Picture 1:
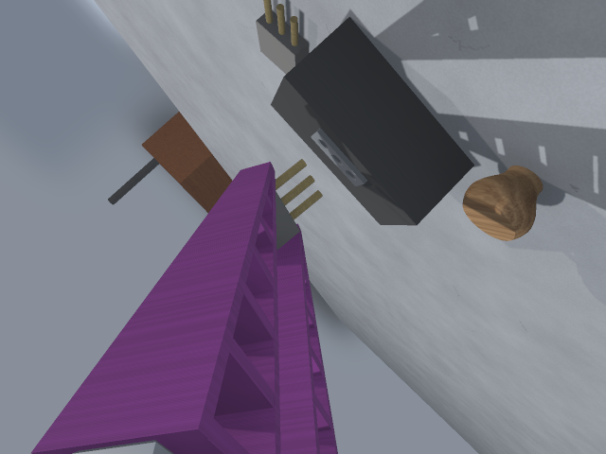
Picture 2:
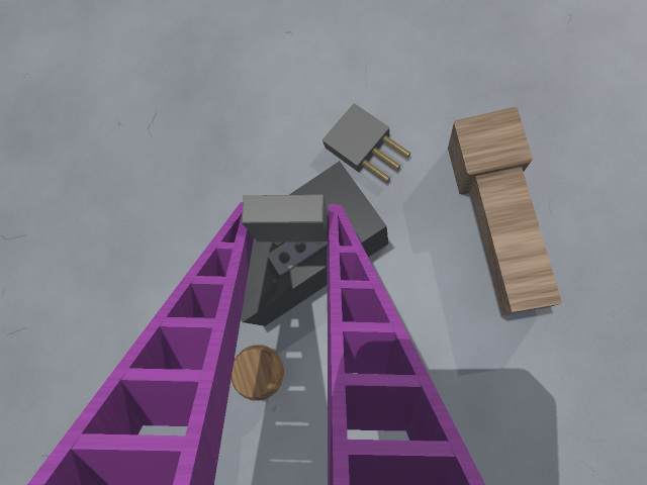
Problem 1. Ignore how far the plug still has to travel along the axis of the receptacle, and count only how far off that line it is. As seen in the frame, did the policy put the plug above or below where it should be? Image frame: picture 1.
Above

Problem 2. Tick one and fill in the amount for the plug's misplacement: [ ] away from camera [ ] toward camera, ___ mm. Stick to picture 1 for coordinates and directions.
Toward camera, 1.7 mm

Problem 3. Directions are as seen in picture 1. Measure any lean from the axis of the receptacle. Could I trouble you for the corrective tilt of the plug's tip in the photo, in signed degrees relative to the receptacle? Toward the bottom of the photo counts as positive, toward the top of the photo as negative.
-5°
